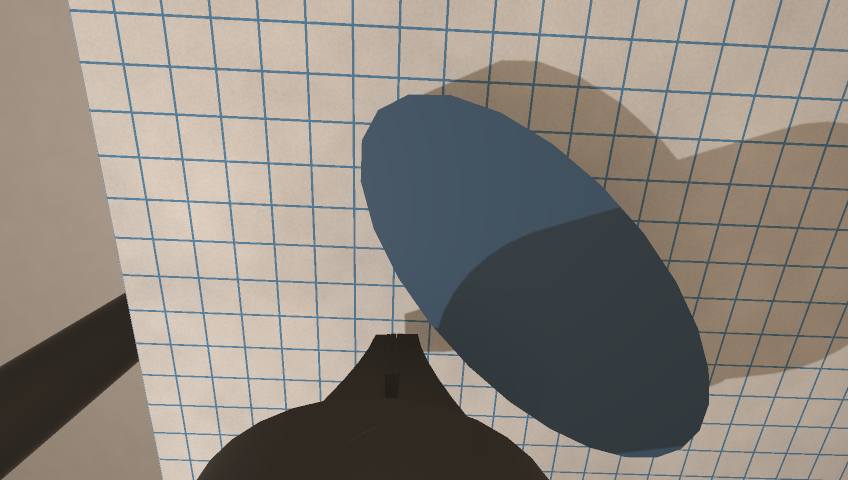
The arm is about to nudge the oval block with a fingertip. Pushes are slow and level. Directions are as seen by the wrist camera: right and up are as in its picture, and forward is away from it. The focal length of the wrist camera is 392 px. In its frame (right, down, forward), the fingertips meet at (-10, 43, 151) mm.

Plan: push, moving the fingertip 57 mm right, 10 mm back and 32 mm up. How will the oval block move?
It slides along with almost no turn.
